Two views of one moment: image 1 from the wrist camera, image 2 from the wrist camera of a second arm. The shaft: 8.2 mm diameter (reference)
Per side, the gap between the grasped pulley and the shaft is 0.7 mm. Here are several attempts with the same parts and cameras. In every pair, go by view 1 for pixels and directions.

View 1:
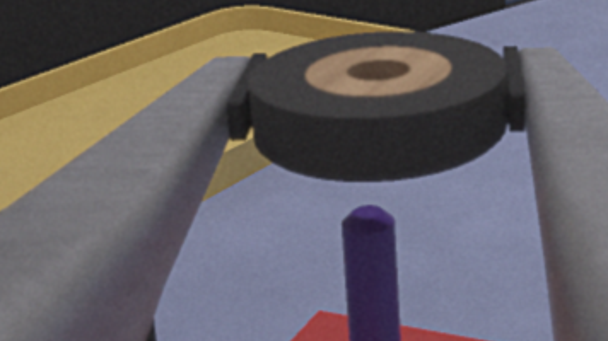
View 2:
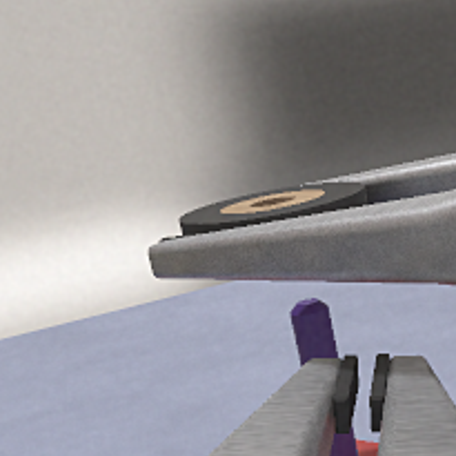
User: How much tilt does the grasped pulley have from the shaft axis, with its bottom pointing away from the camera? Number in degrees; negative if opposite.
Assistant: 0
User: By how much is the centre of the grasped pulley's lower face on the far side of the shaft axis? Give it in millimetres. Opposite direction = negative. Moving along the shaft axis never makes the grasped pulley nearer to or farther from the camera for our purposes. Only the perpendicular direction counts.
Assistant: 4.0
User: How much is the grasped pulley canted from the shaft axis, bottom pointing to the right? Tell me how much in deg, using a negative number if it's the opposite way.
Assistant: 0
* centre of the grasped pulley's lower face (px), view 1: x=382, y=130
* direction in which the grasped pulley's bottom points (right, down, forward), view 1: [0.02, 0.96, 0.29]

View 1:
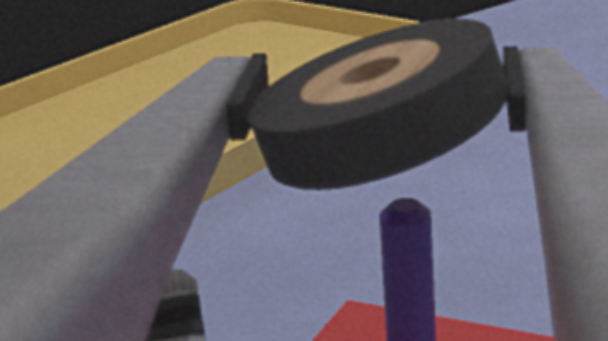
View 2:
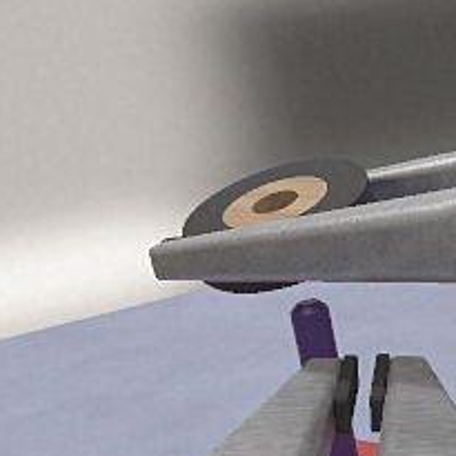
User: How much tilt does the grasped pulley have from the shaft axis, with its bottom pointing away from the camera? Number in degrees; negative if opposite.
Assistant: -2
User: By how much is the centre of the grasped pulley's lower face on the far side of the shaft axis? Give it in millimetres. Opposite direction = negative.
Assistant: 0.3
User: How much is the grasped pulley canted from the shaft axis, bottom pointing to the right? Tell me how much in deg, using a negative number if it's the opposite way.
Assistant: 16
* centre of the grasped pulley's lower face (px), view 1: x=391, y=128
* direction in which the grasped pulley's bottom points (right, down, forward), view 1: [0.29, 0.91, 0.28]

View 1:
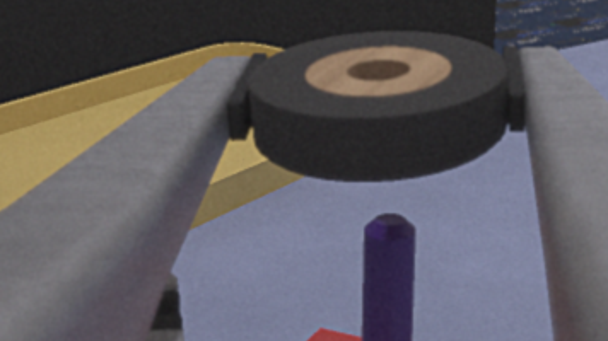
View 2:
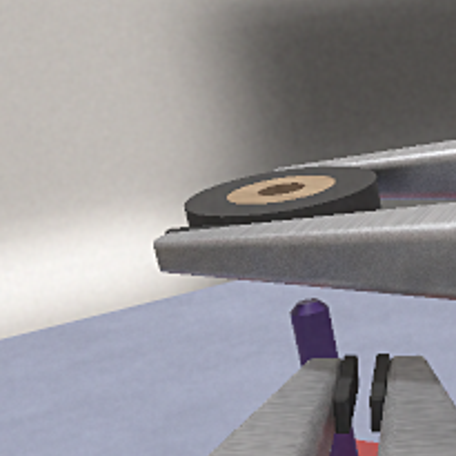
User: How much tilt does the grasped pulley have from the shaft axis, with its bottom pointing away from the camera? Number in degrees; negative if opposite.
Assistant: 3
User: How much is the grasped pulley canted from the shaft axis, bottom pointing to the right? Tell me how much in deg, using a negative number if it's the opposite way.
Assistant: 4
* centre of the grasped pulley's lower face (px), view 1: x=382, y=130
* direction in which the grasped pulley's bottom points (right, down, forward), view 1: [0.02, 0.96, 0.29]

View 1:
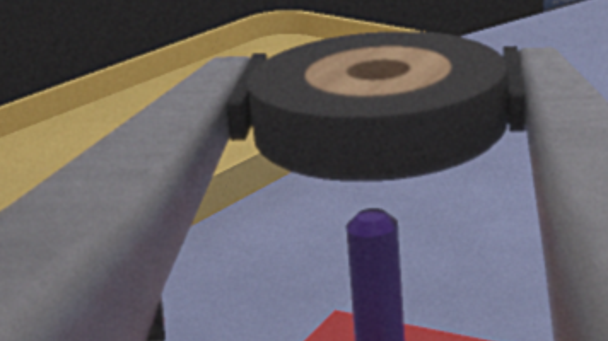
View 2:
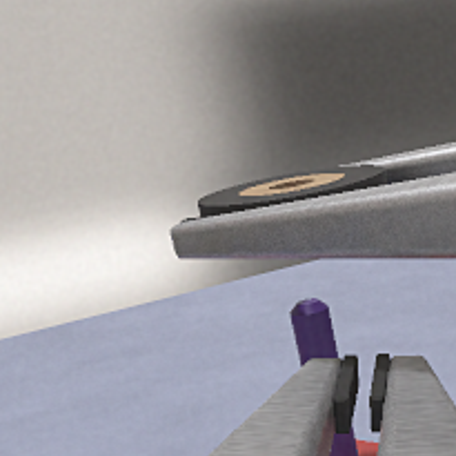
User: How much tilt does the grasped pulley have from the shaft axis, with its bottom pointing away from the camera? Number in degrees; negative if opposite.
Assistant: 0
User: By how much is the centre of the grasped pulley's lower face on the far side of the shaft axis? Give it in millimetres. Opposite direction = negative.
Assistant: -1.1
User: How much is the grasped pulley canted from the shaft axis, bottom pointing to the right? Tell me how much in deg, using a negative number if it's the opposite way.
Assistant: 0
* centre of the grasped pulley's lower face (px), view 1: x=382, y=130
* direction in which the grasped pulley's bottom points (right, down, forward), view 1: [0.03, 0.96, 0.29]
